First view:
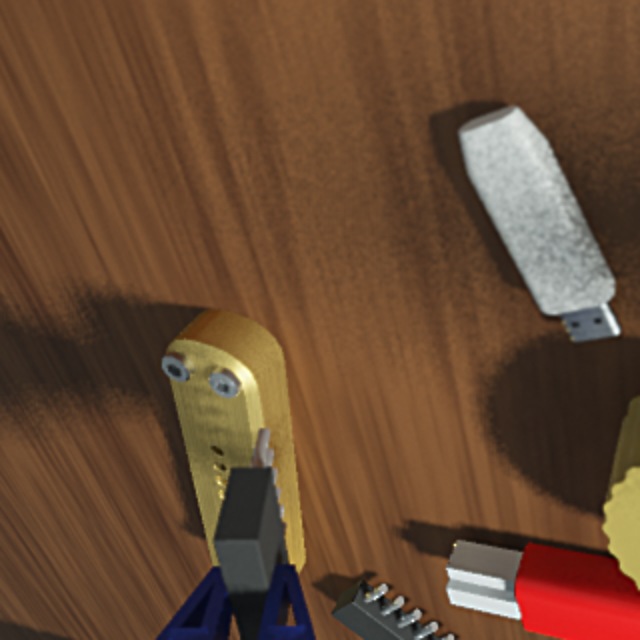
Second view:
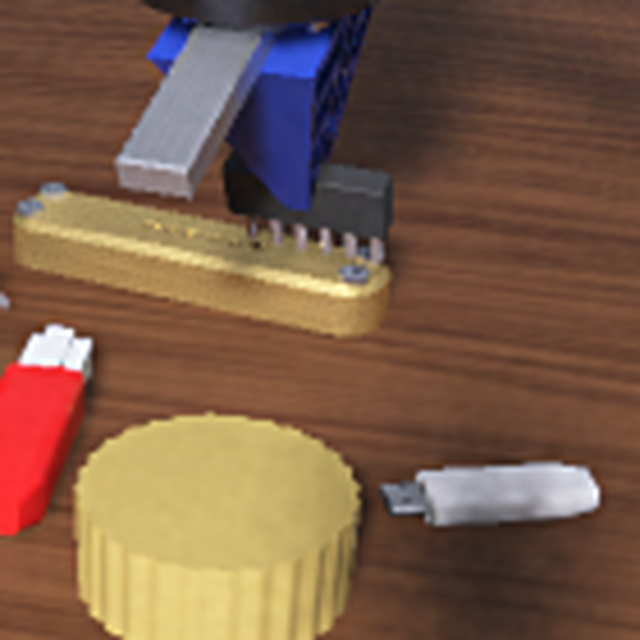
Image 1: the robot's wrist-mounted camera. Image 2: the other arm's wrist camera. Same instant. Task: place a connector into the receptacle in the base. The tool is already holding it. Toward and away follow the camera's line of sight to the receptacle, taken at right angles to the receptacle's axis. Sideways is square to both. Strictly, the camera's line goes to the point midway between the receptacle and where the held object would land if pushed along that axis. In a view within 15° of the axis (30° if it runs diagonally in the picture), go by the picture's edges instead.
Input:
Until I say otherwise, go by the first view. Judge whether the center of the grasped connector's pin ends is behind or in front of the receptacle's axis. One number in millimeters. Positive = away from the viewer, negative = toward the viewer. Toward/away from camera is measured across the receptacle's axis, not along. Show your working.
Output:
The first view: leading end at (273, 480), receptacle at (224, 489)
The second view: leading end at (314, 247), receptacle at (203, 235)
Let g be the gap along the axis, d the offset away from the first view's camera, and s the offset to the right in the first view
s ≈ 6.7 mm
In the first view it looks -5.4 mm out along the axis: 0.9 g + 0.44 d - 0.01 s = -5.4
In the second view it looks 21.7 mm across the axis (right is positive): -0.66 d - 0.75 s = 21.7
Solving: g = 13.9 mm, d = -40.5 mm
Final answer: -40.5
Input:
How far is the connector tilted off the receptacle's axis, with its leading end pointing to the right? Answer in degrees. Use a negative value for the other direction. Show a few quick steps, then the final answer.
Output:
Leading end at (273, 480)
20 mm back along its center line: (251, 599)
If it were straight, that would be at (201, 589)
The difference has a component of 45.9 px to the right
At about 6.77 px/mm, that's 45.9 / 6.77 = 6.8 mm
Its tail end leans asin(6.8 / 20) = 20° that way, so its leading end points to the left
Final answer: -20
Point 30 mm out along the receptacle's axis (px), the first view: (130, 621)
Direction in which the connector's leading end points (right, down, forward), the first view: [-0.03, -0.56, 0.82]
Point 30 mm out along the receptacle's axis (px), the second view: (207, 105)
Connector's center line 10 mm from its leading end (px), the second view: (310, 210)
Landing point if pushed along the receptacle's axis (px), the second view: (310, 311)
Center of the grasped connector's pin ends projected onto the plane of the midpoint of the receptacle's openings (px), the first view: (313, 419)
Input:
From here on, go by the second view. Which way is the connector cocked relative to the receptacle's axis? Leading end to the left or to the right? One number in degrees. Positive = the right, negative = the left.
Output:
+8
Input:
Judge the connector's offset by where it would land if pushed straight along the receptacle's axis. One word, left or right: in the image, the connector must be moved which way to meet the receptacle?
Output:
left
